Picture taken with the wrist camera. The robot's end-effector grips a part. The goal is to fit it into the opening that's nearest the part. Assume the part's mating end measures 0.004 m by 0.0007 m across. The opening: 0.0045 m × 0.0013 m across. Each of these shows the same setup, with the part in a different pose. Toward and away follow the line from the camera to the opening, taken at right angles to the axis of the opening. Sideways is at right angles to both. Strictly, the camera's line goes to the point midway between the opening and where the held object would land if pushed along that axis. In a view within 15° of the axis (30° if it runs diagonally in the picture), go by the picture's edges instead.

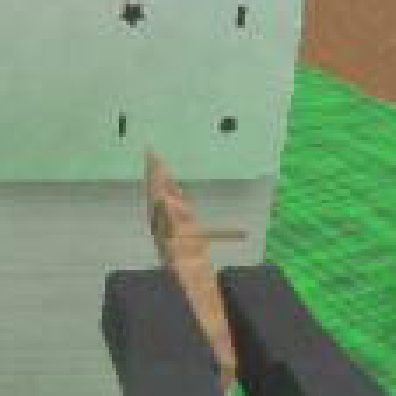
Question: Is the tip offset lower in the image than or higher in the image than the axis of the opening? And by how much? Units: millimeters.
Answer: 1.0 mm higher

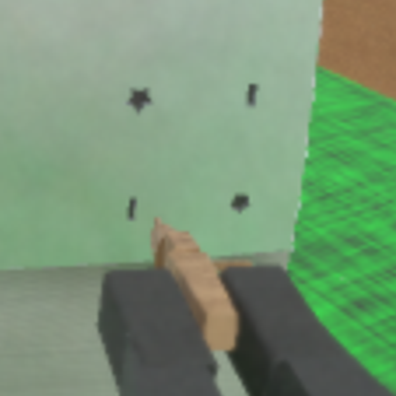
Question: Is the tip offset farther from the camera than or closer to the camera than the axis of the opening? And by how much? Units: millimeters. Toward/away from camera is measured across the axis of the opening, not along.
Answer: 1.7 mm farther

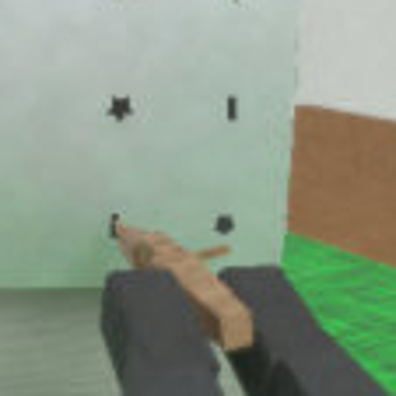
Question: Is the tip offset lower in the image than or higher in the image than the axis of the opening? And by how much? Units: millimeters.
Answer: 0.0 mm

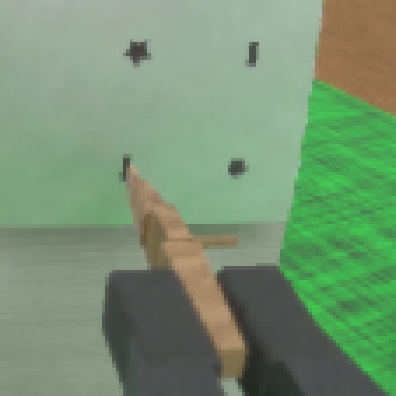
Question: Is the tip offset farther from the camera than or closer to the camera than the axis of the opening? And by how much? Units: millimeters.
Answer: 0.0 mm

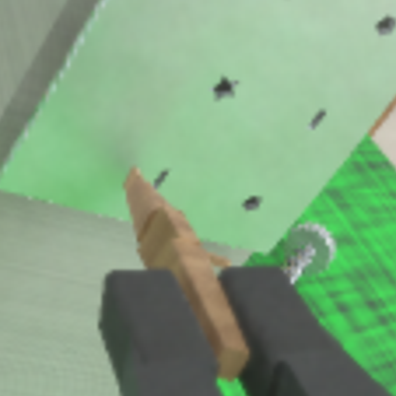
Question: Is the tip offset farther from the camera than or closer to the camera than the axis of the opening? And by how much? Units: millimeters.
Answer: 3.9 mm closer

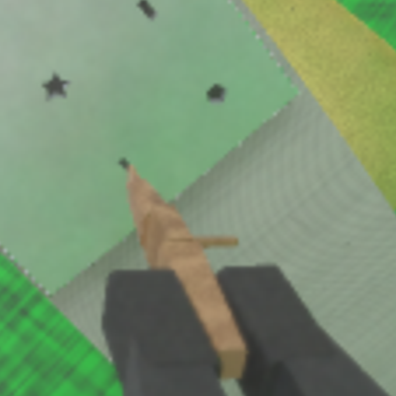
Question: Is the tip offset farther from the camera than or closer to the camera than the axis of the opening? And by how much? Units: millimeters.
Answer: 3.5 mm closer
